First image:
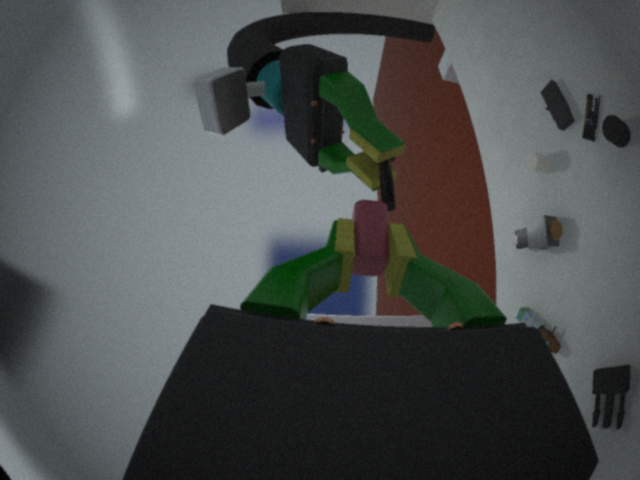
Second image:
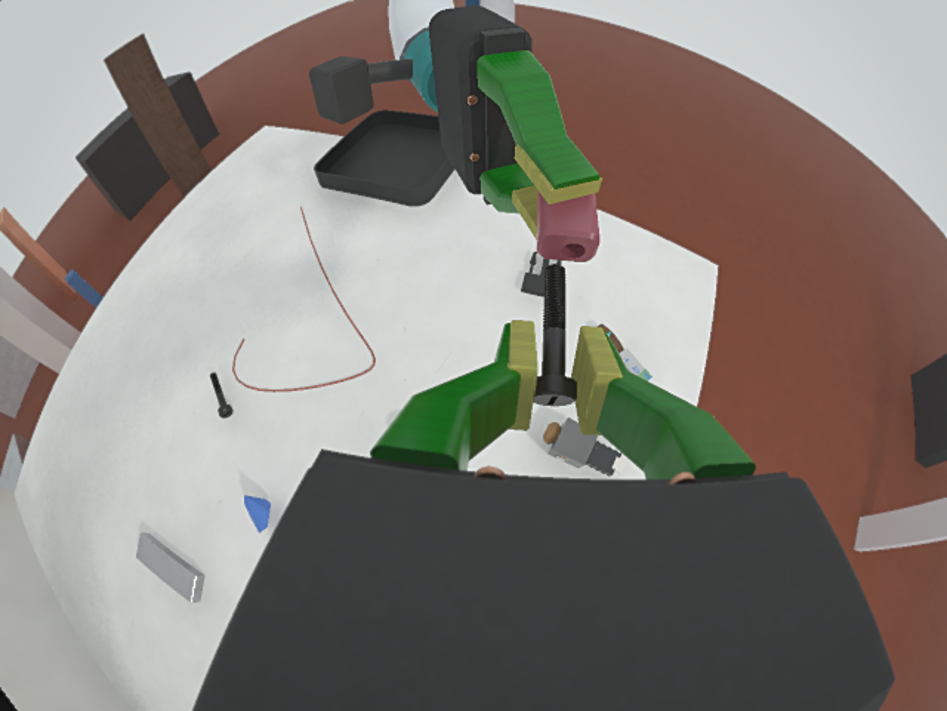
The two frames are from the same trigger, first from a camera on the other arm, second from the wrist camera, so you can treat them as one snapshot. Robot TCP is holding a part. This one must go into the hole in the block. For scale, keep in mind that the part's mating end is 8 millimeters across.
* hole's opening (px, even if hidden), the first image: x=369, y=214
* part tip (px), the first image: x=388, y=207
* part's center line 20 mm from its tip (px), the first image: x=386, y=181
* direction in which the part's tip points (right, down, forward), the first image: [-0.10, 0.82, -0.56]
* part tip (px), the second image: x=554, y=269
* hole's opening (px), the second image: x=573, y=250
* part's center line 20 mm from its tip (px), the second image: x=554, y=317
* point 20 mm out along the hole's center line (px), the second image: x=575, y=299
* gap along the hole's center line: 2.0 mm
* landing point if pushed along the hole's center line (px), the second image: x=554, y=265
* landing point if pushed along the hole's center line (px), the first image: x=388, y=210
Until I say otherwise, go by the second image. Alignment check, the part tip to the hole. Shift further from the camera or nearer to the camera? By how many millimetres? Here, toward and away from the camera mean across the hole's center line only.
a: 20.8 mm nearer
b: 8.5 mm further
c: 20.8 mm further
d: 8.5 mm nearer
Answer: d
